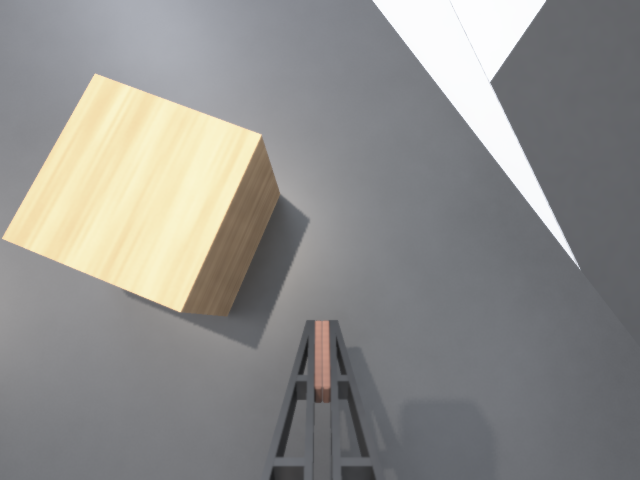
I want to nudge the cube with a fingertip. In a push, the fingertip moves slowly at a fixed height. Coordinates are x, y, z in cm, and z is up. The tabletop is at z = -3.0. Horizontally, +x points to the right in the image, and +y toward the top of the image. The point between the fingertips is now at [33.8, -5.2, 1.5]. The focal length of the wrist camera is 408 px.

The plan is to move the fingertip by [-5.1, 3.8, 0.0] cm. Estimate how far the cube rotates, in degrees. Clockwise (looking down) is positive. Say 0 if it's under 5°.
0
